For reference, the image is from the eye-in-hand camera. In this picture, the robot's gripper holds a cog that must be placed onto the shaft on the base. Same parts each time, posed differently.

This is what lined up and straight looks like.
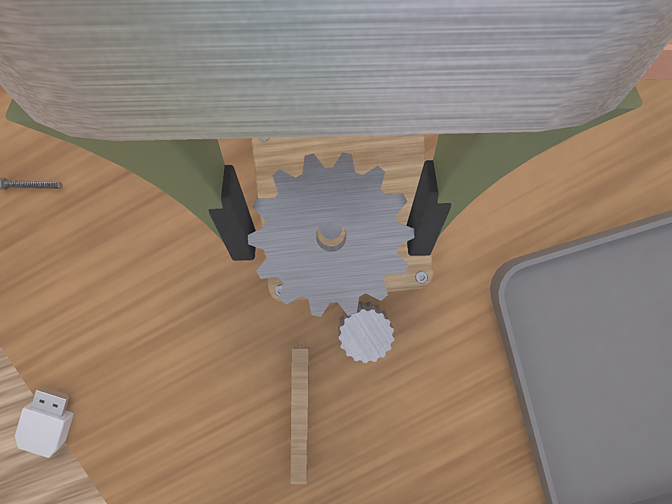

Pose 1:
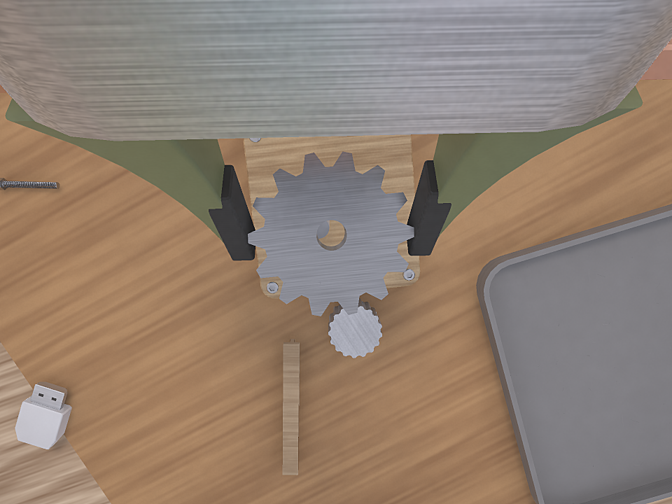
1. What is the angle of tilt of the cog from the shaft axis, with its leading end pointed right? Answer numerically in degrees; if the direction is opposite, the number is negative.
-1
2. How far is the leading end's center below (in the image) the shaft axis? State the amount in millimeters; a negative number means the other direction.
-0.5
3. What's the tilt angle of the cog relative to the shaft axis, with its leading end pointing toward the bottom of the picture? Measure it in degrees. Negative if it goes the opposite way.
2
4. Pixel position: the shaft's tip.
(318, 227)
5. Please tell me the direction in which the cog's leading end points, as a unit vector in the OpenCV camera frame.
[-0.03, -0.10, 0.99]

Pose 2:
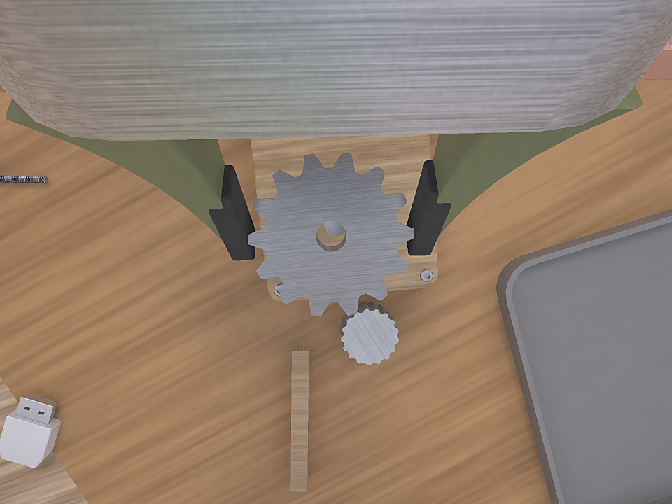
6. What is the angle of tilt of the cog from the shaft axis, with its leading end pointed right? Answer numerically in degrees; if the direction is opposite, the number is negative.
1
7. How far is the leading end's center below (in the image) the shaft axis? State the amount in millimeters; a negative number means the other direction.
1.9
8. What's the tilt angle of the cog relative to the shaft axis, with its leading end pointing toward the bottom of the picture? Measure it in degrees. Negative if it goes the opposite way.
0
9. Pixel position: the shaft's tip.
(336, 224)
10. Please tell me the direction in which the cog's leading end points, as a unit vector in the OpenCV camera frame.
[-0.02, -0.13, 0.99]

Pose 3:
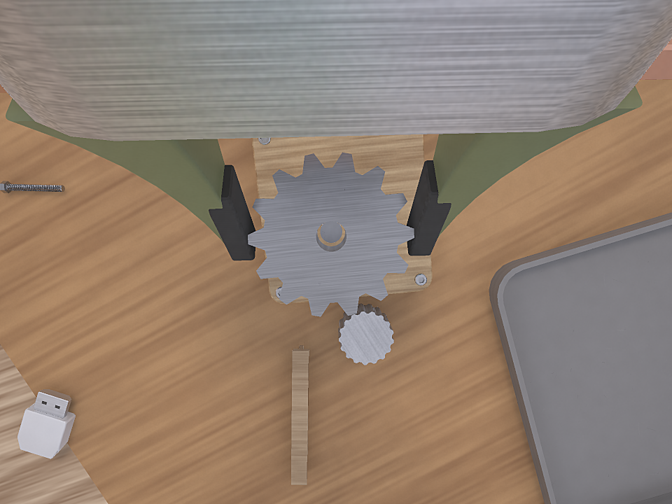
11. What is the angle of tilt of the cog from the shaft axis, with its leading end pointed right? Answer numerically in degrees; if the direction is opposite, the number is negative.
0
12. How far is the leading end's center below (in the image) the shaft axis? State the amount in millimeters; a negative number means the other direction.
-1.4
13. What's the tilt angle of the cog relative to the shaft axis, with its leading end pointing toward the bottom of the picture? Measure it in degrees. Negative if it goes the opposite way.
0
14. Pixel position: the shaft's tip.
(331, 231)
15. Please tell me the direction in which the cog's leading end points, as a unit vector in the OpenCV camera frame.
[-0.02, -0.13, 0.99]

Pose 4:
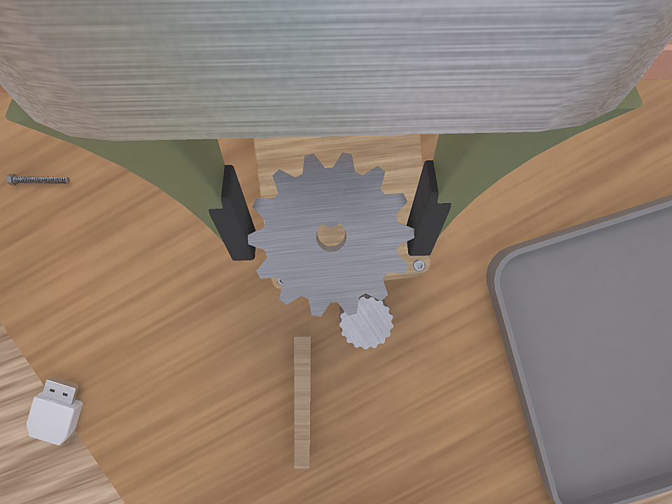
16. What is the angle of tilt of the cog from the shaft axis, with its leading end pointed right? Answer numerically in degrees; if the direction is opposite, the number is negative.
0
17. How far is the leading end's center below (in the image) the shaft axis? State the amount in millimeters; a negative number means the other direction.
3.7
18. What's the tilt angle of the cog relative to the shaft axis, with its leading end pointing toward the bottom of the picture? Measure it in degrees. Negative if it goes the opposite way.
0
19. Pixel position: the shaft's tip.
(330, 216)
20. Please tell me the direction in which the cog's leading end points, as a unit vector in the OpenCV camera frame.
[-0.02, -0.13, 0.99]

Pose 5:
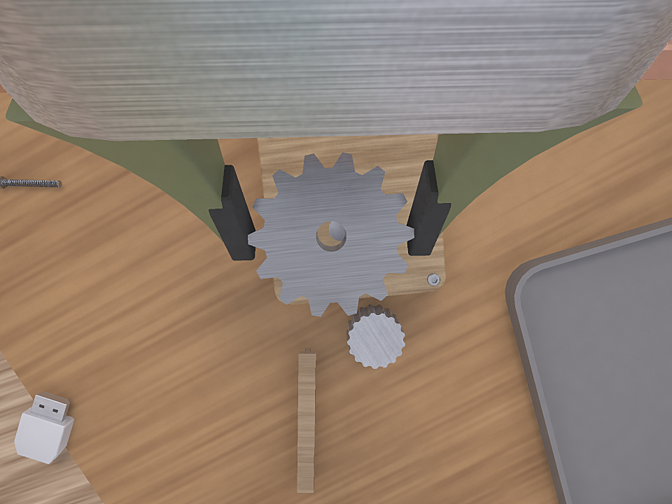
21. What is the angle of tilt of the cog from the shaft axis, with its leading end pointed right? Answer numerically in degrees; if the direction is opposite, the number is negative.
-1
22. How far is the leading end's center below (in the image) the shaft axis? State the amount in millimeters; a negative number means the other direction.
0.1
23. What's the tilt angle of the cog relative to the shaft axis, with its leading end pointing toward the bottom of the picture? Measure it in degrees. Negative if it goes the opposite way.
0
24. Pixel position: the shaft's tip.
(340, 229)
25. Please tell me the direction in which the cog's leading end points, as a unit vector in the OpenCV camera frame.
[-0.02, -0.13, 0.99]

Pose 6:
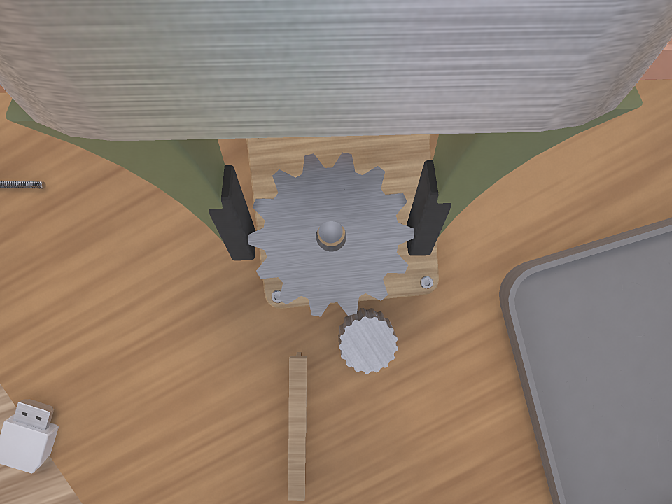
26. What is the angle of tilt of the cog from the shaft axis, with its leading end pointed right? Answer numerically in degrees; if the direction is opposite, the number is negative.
0
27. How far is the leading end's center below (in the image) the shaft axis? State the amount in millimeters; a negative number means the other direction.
-0.1
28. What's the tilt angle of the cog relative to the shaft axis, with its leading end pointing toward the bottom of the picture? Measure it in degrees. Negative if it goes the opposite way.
0
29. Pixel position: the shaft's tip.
(330, 231)
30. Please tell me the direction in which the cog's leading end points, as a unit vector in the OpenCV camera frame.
[-0.02, -0.13, 0.99]

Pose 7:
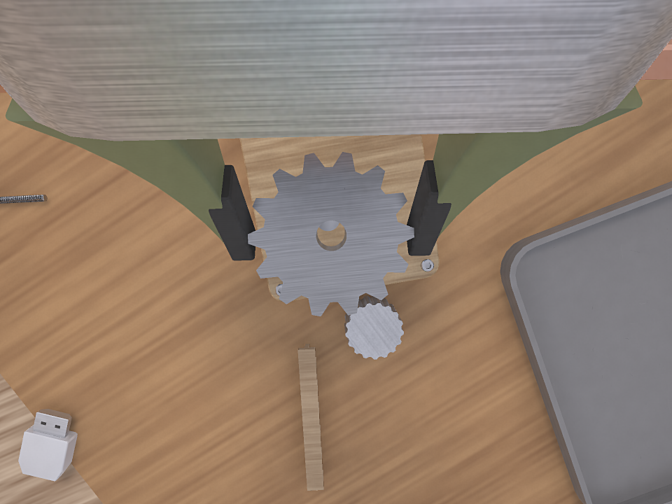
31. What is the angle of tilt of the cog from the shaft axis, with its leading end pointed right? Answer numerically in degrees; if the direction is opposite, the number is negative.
0
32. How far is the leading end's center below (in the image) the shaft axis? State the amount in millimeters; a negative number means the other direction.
3.5
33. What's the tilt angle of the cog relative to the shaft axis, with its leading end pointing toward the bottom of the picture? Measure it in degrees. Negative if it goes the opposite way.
1
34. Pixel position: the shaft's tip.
(327, 219)
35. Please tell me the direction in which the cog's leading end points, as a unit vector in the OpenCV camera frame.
[-0.03, -0.11, 0.99]
